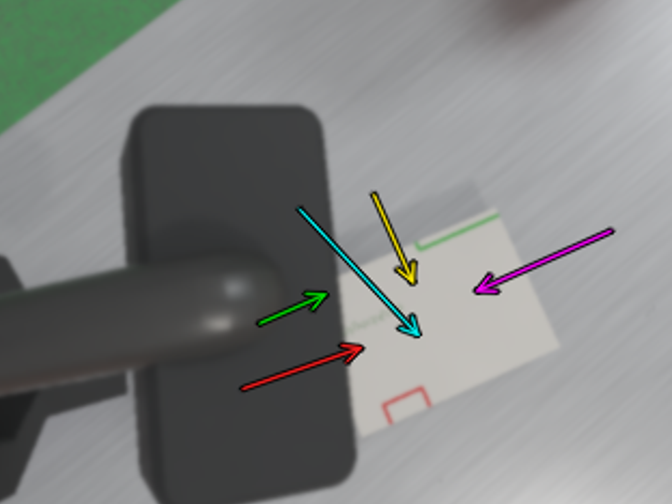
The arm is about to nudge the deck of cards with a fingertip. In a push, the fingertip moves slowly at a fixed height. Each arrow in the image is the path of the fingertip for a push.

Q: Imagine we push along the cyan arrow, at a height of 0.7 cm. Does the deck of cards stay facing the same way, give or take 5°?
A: No
